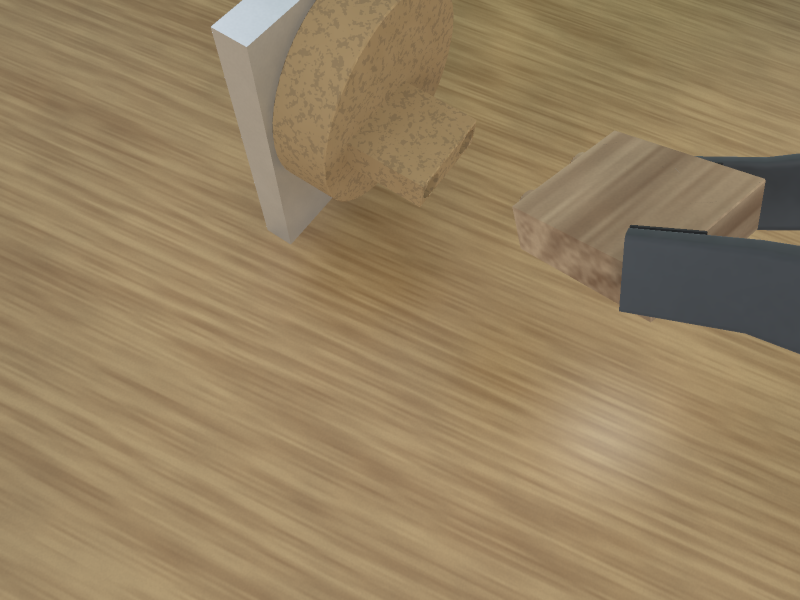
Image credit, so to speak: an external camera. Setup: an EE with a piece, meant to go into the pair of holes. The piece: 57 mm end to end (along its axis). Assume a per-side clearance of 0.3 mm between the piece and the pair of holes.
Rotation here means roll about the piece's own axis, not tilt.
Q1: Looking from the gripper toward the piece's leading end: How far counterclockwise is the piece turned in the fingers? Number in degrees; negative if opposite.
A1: 21
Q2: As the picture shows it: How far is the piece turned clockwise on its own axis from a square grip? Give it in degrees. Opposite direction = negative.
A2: -21
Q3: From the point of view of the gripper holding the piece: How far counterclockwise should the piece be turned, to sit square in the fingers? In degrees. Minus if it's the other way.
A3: -21
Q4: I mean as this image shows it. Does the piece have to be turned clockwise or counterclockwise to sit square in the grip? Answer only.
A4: clockwise
